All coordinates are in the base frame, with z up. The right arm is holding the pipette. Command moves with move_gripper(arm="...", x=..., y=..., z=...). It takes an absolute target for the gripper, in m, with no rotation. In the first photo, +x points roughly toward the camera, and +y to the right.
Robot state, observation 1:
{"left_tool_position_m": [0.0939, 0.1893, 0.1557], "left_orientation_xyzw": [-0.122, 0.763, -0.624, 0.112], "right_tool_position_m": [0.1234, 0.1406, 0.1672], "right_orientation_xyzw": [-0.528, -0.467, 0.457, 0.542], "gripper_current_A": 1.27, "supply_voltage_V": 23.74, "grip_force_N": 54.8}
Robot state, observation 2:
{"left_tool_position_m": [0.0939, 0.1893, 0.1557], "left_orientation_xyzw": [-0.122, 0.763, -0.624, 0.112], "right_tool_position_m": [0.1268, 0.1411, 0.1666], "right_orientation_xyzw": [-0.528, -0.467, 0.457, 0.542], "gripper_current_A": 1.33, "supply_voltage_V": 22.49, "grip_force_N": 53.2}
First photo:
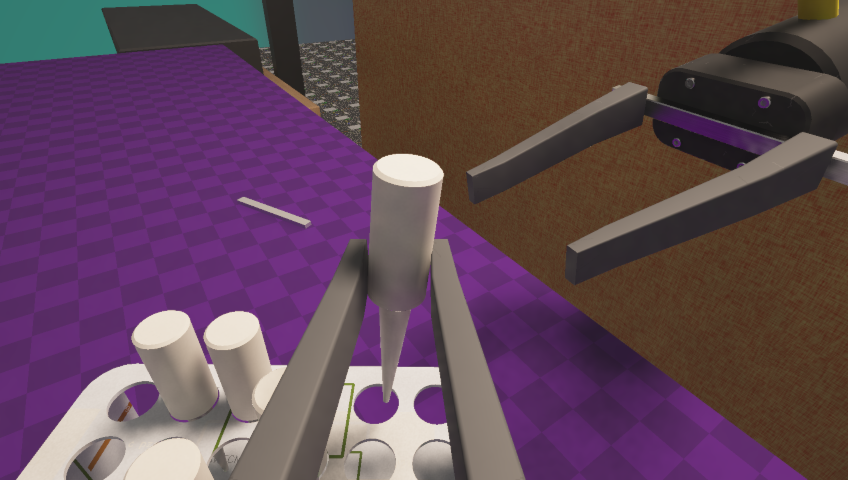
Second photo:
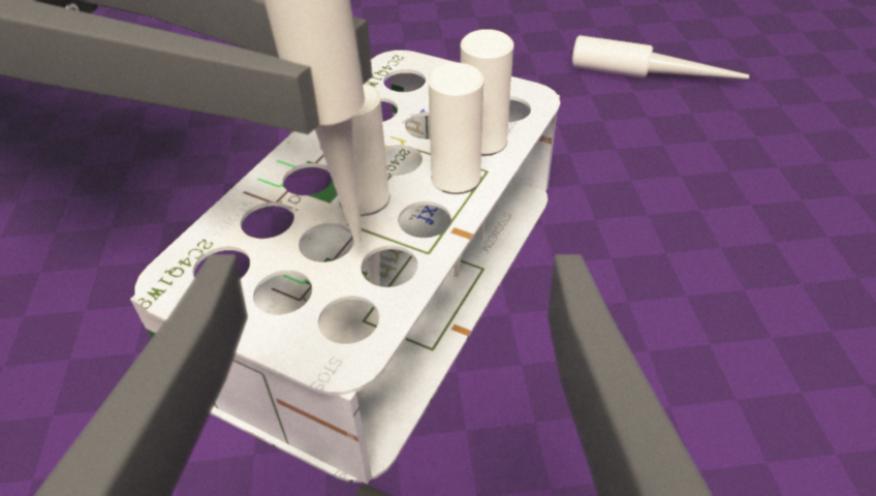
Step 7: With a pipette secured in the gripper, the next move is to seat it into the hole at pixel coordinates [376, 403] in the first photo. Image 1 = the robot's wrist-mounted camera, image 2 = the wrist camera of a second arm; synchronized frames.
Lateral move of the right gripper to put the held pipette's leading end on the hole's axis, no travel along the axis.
move_gripper(arm="right", x=0.1189, y=0.1373, z=0.1666)

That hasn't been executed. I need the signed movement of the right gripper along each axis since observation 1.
[0.0034, 0.0005, -0.0006]
